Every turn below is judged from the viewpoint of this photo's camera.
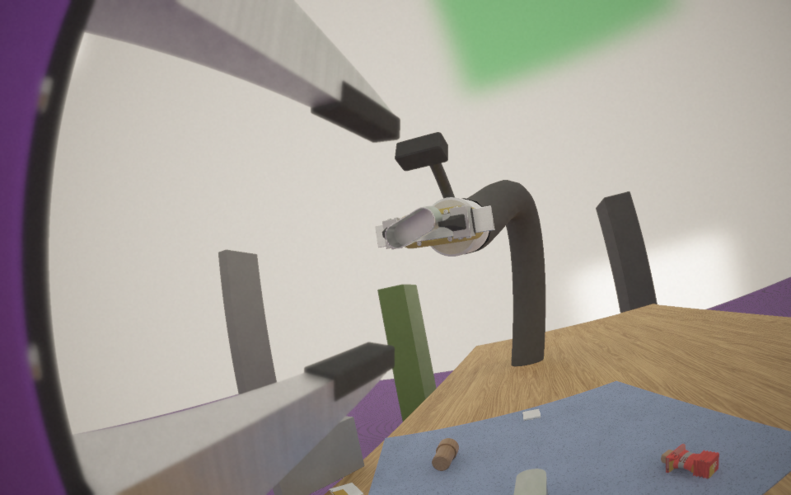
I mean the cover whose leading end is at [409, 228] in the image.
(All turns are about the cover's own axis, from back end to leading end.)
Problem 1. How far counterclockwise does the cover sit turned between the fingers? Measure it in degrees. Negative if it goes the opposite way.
19
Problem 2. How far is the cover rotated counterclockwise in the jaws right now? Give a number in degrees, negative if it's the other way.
19
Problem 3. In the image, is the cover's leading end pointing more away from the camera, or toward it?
Toward
